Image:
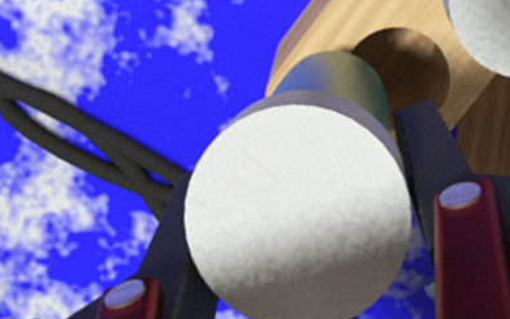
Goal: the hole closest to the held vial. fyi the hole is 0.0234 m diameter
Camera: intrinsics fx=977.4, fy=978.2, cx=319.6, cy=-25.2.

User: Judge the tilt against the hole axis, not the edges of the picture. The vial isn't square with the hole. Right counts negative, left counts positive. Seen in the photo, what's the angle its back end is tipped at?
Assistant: 2°
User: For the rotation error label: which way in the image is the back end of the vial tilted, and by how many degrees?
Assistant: Left, 2°
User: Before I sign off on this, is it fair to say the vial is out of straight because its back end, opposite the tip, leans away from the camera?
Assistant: No
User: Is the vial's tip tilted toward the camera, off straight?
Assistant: No.
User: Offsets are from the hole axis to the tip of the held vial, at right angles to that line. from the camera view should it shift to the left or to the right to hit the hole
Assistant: to the right
